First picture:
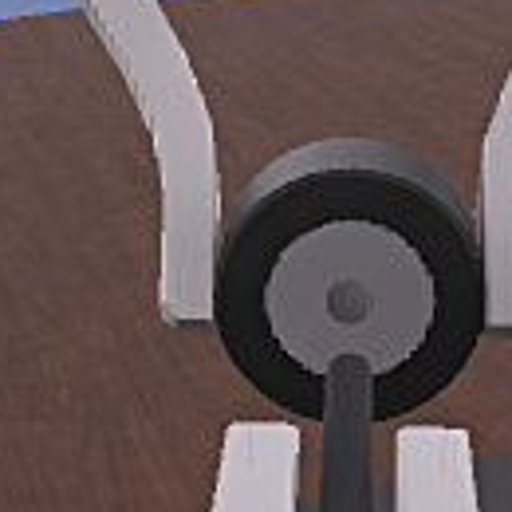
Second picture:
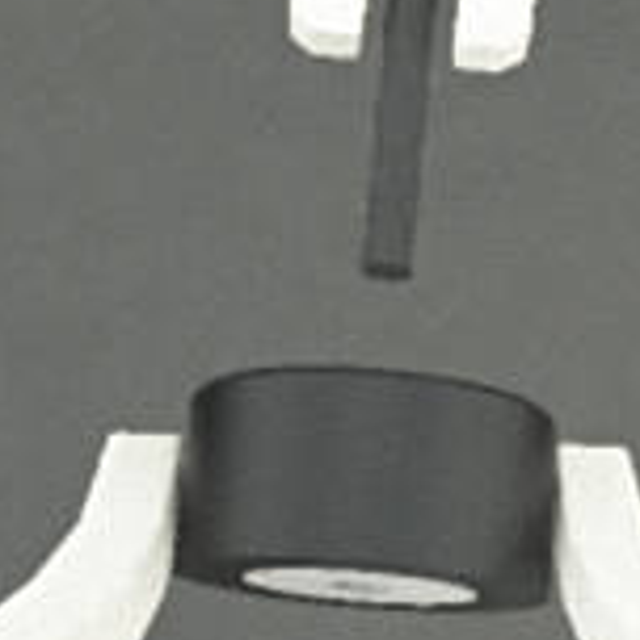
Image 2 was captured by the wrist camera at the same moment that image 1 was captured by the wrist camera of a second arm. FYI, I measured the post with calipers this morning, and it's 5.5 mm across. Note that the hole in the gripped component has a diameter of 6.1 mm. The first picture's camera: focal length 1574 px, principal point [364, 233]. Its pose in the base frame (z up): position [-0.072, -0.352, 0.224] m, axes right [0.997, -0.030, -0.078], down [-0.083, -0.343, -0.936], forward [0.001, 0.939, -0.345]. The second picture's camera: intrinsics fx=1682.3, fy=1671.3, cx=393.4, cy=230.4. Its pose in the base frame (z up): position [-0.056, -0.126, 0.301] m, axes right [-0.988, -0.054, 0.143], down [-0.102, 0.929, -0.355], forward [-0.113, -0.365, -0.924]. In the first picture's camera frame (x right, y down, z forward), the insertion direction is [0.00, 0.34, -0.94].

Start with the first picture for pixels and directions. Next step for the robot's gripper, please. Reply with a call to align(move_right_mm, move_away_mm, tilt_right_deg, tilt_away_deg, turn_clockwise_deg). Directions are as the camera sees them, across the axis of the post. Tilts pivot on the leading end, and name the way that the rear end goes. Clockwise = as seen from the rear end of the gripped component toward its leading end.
align(0.1, 2.9, 0, -3, 0)

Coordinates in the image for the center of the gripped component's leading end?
[350, 302]

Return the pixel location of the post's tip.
[349, 373]

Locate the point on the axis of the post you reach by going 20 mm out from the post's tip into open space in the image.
[350, 308]

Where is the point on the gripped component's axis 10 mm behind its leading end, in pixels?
[350, 276]

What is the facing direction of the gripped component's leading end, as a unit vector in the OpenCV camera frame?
[0.01, 0.30, -0.95]

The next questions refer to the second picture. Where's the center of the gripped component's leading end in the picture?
[374, 410]

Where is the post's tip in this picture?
[386, 272]

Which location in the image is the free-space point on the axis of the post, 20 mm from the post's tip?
[368, 468]

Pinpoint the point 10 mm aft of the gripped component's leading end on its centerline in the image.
[366, 515]

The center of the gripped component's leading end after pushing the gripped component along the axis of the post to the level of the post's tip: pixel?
[388, 262]

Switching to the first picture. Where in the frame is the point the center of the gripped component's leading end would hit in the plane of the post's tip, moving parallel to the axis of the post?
[348, 351]

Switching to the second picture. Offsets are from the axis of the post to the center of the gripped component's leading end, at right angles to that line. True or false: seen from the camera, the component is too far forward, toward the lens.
True

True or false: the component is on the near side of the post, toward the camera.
True
